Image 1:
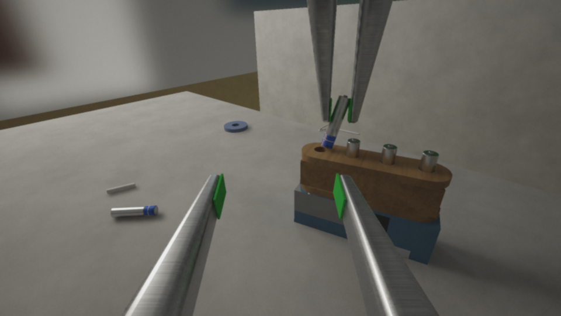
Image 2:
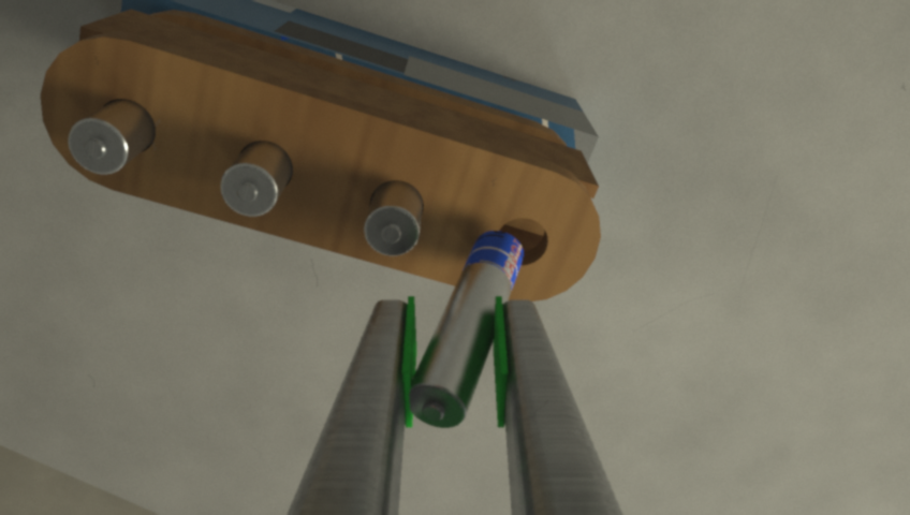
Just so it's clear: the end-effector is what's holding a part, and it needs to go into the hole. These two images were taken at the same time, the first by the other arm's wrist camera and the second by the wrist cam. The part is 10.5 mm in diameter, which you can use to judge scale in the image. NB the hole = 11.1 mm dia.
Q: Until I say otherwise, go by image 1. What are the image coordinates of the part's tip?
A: [326, 146]

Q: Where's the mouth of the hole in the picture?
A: [320, 149]

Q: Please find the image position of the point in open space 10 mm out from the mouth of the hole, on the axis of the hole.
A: [321, 138]

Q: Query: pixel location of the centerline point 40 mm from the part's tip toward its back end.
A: [343, 101]

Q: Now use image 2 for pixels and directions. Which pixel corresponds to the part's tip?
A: [499, 250]

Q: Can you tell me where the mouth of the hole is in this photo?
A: [521, 242]

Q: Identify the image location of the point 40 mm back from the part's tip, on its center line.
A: [441, 390]

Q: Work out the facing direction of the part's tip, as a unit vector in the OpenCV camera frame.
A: [0.29, -0.59, 0.76]

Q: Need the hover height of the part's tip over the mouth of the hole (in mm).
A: 2.8 mm

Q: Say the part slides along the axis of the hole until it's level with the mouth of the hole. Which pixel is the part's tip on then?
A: [498, 244]

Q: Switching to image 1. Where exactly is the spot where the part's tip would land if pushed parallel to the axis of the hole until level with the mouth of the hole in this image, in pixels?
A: [326, 149]

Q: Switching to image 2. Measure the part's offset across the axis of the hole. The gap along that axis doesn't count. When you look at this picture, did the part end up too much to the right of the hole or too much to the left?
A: left

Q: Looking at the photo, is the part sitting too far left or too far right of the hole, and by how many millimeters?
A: Too far left, 4.9 mm

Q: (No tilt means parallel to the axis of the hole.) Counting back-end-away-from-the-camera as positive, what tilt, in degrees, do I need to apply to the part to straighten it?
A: -8 degrees

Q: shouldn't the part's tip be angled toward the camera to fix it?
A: no

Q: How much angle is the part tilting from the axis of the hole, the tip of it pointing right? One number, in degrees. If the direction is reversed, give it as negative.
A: 18

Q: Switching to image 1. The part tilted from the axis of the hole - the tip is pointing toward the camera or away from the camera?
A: Toward

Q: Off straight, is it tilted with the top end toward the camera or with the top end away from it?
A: Top away
